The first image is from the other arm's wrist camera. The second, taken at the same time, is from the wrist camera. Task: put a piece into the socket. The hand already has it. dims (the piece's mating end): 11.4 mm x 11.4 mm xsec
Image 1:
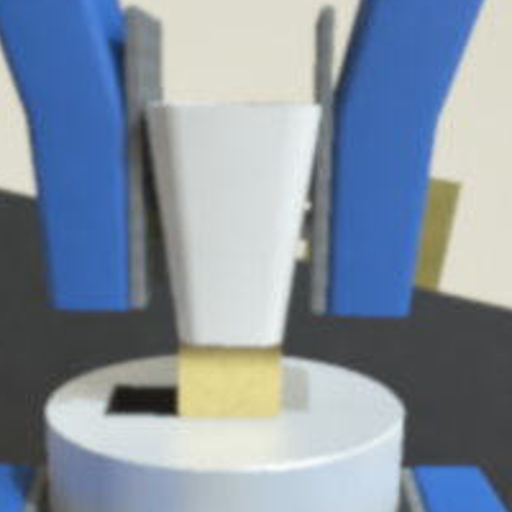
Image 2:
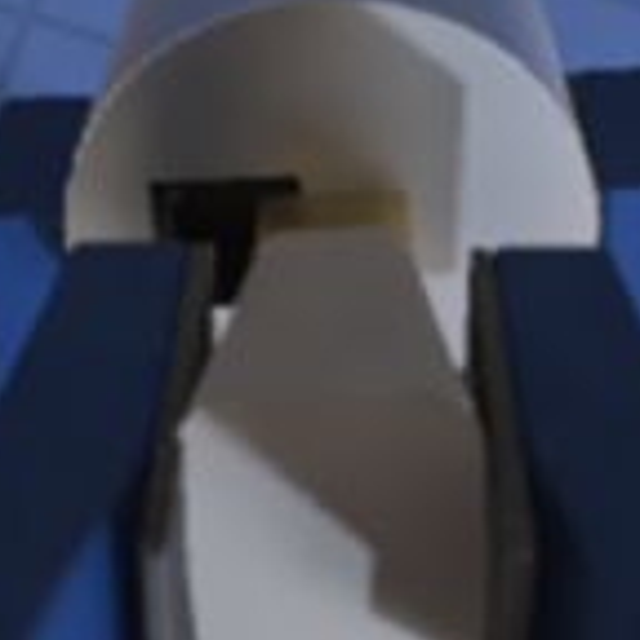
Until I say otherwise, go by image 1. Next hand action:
Move the piece 8.6 mm left and 1.4 mm away from the camera. Then slide it straight in.

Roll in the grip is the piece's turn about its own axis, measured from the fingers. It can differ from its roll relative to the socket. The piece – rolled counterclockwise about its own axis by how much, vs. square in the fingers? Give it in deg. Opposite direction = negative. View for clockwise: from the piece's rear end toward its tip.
+4
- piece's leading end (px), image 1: (229, 402)
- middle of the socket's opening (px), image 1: (158, 399)
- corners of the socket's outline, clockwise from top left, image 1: (115, 385), (207, 385), (205, 416), (103, 415)
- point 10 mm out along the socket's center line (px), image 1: (157, 319)
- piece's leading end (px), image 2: (338, 251)
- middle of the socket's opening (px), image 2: (230, 244)
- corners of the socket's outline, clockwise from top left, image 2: (149, 183), (297, 177), (307, 302), (164, 308)
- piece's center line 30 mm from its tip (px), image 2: (337, 507)
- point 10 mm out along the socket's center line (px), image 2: (220, 314)
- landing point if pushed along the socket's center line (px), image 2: (338, 250)
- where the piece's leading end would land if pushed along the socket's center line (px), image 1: (229, 403)
